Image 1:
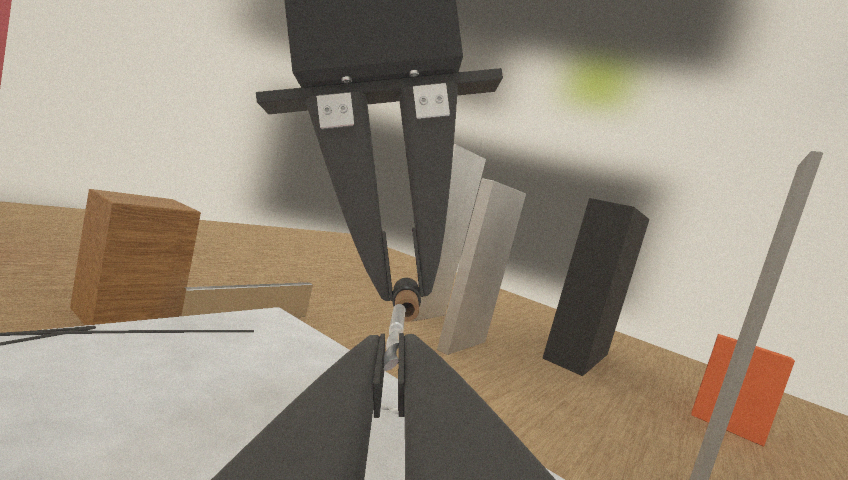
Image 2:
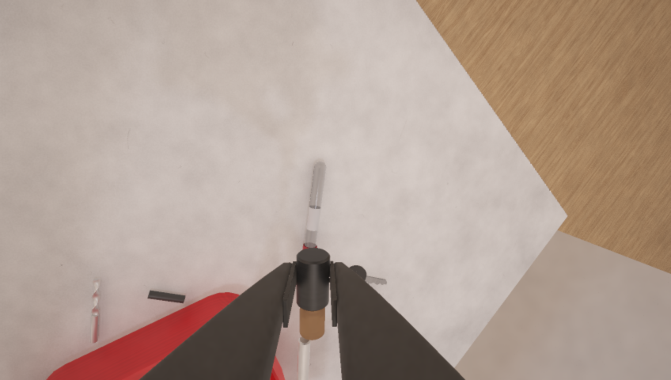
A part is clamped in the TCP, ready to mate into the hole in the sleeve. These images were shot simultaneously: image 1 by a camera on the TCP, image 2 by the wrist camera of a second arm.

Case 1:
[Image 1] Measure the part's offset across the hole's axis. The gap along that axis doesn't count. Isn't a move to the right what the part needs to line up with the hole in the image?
Yes
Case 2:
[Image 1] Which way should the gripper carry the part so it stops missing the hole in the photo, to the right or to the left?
It should carry it to the right.
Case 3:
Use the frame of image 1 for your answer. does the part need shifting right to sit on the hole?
yes
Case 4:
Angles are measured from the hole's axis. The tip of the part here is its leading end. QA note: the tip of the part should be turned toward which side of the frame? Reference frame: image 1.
Left
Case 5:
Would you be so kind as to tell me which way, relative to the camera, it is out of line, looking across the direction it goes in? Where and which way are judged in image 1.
Toward the camera
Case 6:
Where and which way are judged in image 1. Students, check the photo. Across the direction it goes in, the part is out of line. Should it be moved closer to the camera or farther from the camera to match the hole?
Farther
